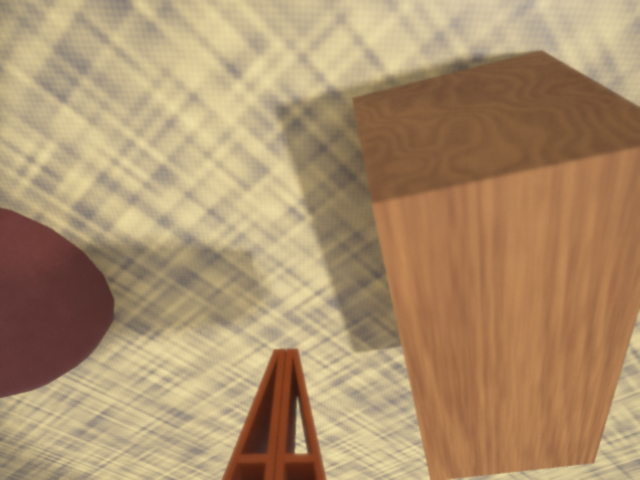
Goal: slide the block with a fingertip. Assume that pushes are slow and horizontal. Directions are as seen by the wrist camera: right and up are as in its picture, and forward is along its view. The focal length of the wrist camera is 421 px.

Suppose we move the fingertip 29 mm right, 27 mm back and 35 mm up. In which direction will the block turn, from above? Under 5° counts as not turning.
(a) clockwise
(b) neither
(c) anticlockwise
a

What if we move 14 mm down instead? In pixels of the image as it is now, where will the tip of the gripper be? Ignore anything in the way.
[288, 428]

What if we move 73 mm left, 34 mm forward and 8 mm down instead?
[70, 363]

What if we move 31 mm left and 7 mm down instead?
[158, 397]
